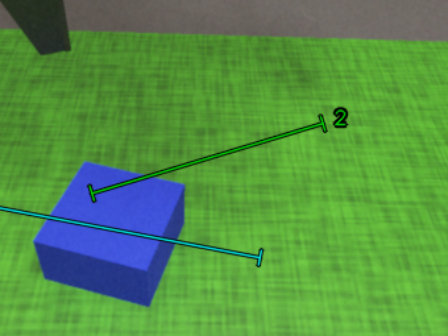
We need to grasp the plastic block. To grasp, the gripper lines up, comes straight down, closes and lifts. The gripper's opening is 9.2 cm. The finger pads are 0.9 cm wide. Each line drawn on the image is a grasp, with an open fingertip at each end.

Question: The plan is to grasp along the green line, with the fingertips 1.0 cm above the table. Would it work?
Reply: No.
